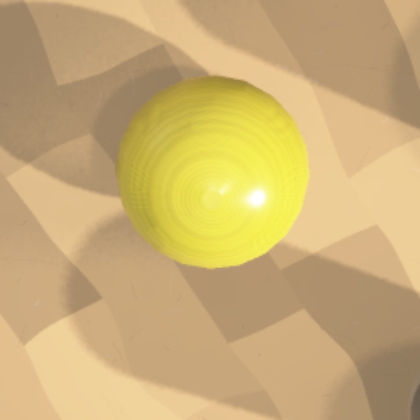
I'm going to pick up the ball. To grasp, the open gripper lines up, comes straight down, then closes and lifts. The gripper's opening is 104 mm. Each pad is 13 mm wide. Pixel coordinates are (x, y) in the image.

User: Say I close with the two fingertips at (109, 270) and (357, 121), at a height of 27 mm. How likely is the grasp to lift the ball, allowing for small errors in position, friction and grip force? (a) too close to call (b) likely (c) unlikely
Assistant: b
